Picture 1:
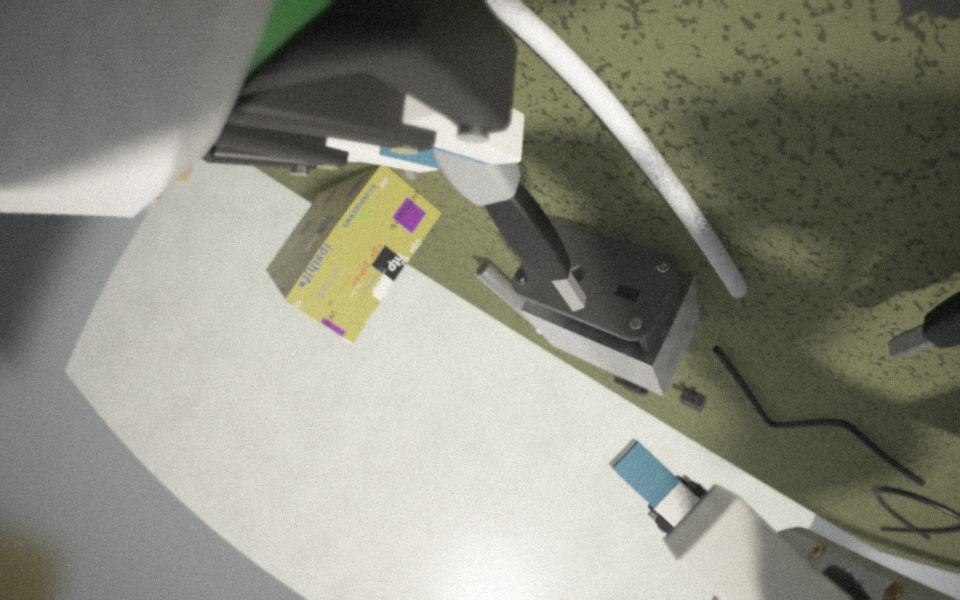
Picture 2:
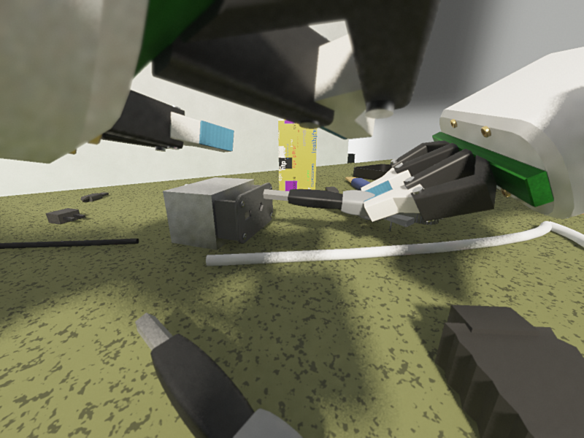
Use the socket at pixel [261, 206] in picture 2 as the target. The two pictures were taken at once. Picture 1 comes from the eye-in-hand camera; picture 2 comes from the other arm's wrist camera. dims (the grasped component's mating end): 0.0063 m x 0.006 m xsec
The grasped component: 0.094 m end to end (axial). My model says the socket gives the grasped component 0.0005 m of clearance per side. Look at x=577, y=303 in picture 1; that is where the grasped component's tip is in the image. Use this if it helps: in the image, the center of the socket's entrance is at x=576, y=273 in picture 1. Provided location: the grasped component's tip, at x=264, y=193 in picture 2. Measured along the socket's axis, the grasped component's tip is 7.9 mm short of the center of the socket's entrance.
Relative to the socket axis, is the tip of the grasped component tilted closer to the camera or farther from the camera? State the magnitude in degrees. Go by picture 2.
Closer, 7°
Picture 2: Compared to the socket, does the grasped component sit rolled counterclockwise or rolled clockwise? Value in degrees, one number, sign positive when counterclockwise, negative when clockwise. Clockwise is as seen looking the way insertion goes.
23
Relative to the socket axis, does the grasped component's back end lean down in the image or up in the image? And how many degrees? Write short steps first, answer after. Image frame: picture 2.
Tip at x=264, y=193
50 mm back along its center line: x=340, y=201
If it were straight, that would be at x=340, y=199
The difference has a component of 1.6 px down in the image
At about 1.62 px/mm, that's 1.6 / 1.62 = 1.0 mm
Its back end leans asin(1.0 / 50) = 1° that way, so its tip points up in the image
Answer: Down, 1°
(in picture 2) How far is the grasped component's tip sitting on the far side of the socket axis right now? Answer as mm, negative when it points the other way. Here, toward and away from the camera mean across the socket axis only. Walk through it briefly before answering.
Picture 2: tip at x=264, y=193, socket at x=261, y=206
Picture 1: tip at x=577, y=303, socket at x=576, y=273
Let g be the gap along the axis, d the offset away from picture 2's camera, and s the offset downward in picture 2
s ≈ -9.2 mm
In picture 2 it looks 1.6 mm out along the axis: 0.91 g + 0.41 d + 0.01 s = 1.6
In picture 1 it looks -8.1 mm out along the axis: 0.59 g + 0.77 d + 0.27 s = -8.1
Solving: g = 7.9 mm, d = -13.3 mm
Answer: -13.3
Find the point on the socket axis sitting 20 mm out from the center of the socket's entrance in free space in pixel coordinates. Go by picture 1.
x=557, y=241
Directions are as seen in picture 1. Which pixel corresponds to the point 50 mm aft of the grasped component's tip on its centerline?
x=500, y=191
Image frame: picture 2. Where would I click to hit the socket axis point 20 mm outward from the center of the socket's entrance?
x=286, y=208
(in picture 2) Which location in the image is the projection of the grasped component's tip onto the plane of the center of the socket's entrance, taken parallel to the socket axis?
x=253, y=193
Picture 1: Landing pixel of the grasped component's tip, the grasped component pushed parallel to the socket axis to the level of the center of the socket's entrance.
x=584, y=313
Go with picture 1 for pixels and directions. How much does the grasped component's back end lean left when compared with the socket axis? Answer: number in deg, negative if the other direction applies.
1
